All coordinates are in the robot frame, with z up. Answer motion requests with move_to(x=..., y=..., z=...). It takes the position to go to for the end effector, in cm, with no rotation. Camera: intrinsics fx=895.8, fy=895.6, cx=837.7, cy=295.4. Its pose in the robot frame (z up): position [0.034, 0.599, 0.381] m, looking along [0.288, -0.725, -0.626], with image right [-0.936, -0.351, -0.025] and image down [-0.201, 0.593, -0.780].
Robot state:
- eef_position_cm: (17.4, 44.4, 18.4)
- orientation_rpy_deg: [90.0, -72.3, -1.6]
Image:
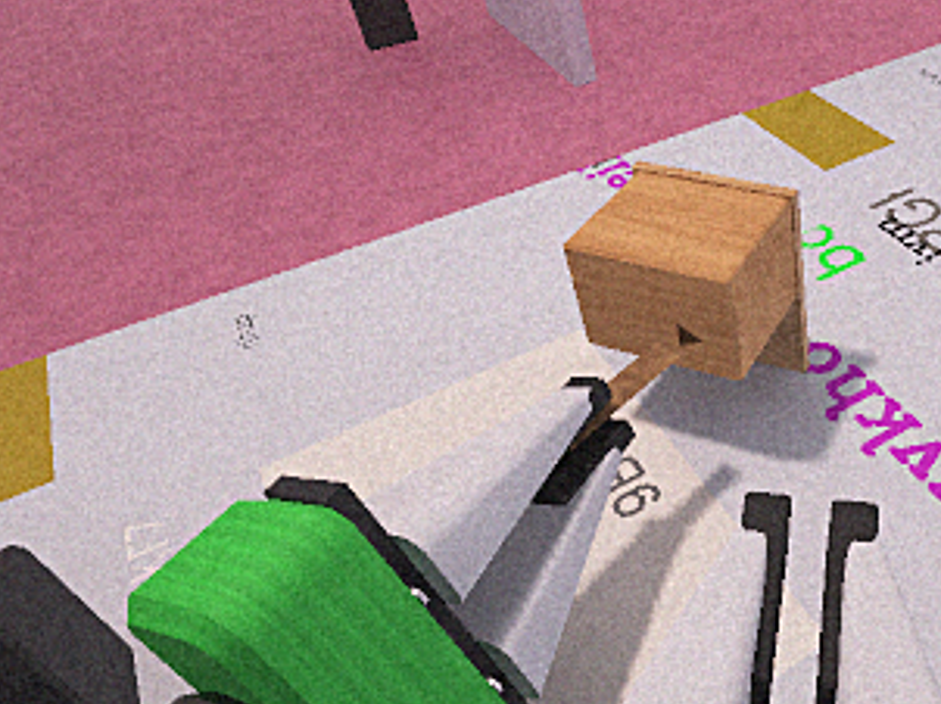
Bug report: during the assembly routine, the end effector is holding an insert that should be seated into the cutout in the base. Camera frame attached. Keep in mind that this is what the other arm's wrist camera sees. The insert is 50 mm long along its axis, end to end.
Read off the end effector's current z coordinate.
18.4 cm

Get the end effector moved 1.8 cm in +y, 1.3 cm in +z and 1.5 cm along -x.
move_to(x=15.9, y=46.2, z=19.7)

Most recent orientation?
[90.0, -72.3, -1.6]
